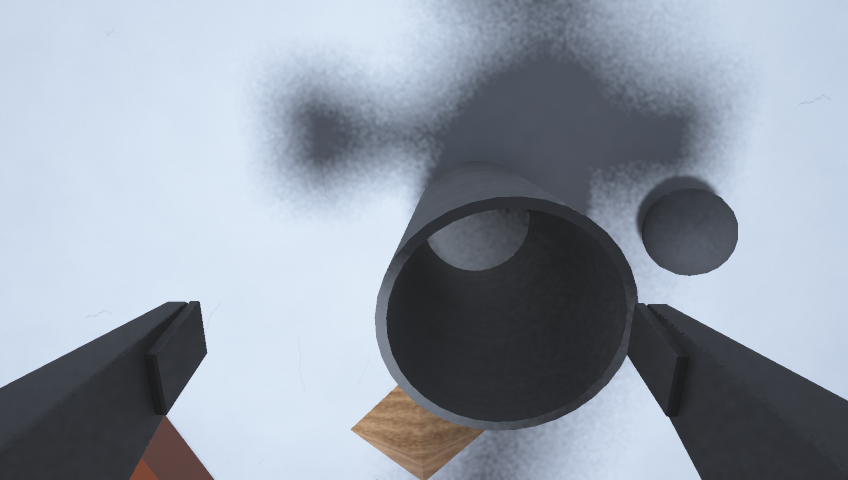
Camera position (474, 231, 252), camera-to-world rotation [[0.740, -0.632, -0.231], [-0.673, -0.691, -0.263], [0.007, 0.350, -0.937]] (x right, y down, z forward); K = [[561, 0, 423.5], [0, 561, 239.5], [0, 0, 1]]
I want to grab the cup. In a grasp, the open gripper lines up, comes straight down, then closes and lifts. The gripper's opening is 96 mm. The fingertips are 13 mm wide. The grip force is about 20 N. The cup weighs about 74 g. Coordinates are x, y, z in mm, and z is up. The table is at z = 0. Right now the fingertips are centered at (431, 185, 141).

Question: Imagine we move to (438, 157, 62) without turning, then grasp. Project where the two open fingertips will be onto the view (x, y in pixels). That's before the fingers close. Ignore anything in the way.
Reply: (351, 258) and (613, 259)

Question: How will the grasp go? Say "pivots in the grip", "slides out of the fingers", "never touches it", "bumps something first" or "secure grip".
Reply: secure grip

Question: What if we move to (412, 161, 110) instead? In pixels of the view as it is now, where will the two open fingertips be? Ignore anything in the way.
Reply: (262, 367) and (587, 368)

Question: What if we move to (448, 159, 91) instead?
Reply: (360, 270) and (666, 272)
